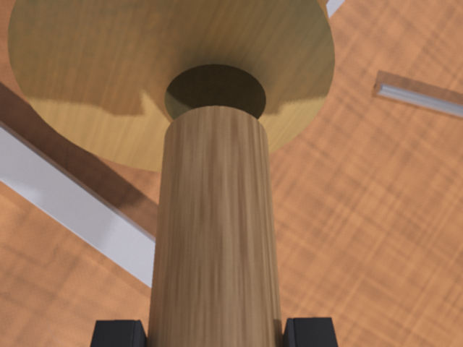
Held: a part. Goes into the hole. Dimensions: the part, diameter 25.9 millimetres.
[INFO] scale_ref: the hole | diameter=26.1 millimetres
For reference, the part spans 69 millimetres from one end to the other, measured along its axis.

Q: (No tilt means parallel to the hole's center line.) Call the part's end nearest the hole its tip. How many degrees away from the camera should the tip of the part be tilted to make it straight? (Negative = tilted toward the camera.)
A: -2°
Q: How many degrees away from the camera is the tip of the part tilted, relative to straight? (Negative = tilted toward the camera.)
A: 2°
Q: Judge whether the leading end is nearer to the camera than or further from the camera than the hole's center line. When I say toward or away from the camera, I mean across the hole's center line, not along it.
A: further
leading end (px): (216,143)
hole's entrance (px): (215,102)
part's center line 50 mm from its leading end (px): (215,339)
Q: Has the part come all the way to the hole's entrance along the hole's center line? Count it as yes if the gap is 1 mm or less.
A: no
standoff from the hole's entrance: 10 mm
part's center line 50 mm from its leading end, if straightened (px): (215,341)
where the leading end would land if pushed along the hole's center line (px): (216,112)
